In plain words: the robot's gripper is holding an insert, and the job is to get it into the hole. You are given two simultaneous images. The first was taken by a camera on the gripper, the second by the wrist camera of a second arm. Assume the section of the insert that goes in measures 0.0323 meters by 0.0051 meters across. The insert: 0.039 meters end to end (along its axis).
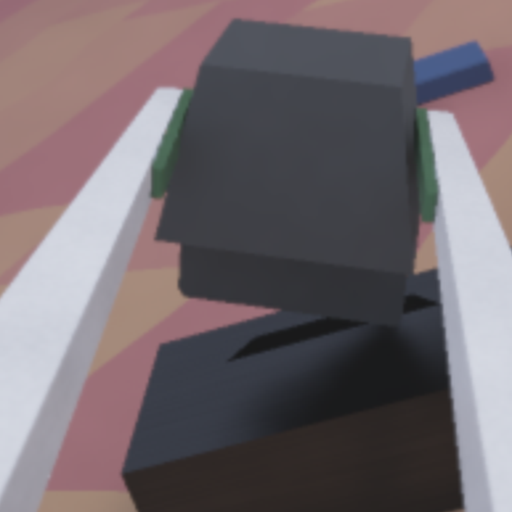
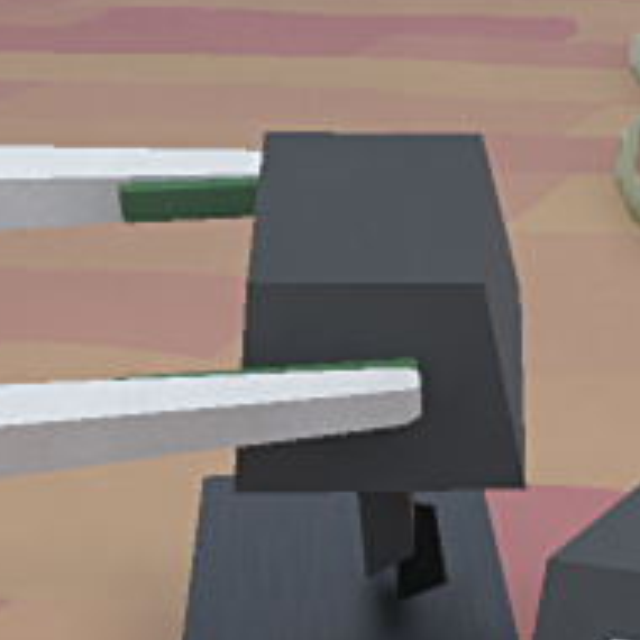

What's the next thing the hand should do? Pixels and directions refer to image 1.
Swing the insert's tail end 22.5° left and 5.3° to the far side, pivoting on its lower end. Roll it 5.2° counterclockwise, as seen from its tail end. Move the insert 5 mm right and 1 mm to the far side. Then slide it straight in.
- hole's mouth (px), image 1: [332, 324]
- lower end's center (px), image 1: [290, 303]
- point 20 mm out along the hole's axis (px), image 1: [287, 205]
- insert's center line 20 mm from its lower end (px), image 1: [300, 176]
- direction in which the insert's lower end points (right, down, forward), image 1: [-0.07, 0.94, 0.33]
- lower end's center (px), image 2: [394, 483]
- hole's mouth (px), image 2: [417, 544]
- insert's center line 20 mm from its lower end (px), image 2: [382, 347]
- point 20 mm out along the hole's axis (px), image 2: [403, 376]
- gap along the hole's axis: 6 mm
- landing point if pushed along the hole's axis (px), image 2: [398, 532]
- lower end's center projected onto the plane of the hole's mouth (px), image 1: [304, 338]
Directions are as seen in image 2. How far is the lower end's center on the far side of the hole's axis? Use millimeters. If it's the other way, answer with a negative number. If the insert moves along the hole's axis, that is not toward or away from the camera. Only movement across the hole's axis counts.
4
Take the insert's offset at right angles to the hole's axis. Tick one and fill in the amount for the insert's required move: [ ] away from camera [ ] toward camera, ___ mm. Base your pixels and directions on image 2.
Toward camera, 4 mm
